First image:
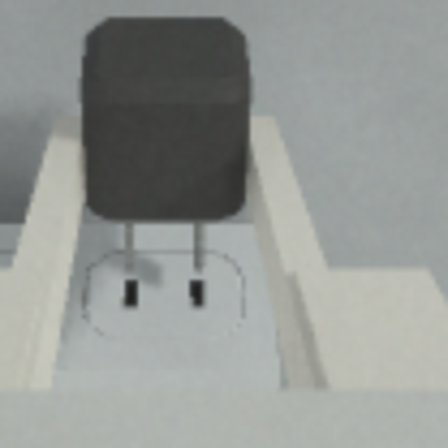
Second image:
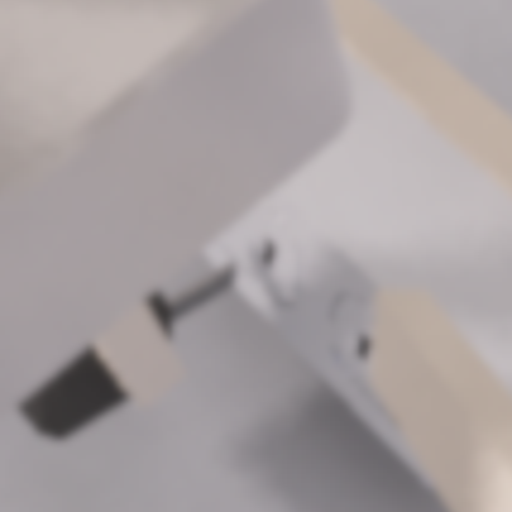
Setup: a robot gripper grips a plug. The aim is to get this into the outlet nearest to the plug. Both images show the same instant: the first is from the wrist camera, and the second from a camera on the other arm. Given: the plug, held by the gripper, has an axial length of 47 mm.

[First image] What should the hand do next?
Shift the plug 1 mm further from the camera. Then slide it straight in.
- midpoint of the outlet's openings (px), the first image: (164, 293)
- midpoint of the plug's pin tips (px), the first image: (164, 263)
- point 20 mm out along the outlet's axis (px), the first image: (164, 213)
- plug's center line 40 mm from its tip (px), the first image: (165, 84)
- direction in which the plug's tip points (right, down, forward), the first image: [0.00, 0.81, 0.59]
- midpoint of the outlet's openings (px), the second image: (248, 231)
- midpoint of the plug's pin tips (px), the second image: (213, 250)
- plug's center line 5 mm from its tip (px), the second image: (193, 262)
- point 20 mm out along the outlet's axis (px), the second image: (164, 281)
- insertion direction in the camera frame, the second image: [0.83, -0.48, 0.28]
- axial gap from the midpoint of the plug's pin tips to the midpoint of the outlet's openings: 8 mm
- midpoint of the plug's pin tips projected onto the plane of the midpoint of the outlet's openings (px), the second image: (248, 229)
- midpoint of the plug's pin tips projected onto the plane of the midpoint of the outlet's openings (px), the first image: (164, 295)
